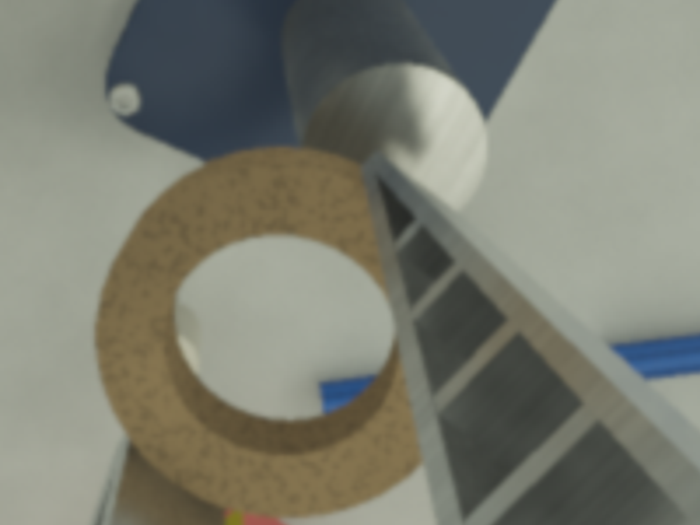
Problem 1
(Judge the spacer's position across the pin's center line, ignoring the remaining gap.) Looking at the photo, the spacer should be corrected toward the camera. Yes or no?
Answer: Yes
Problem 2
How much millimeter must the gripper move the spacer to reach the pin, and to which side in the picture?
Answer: 18.7 mm to the right
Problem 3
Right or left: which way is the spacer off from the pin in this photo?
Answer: It's off to the left.
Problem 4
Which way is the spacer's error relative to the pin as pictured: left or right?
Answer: Left
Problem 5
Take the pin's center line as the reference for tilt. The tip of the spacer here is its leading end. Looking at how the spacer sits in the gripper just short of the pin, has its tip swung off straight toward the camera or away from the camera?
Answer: Its tip has swung 7° away from the camera.
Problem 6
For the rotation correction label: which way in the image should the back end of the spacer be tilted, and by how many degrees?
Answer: Right, 5°
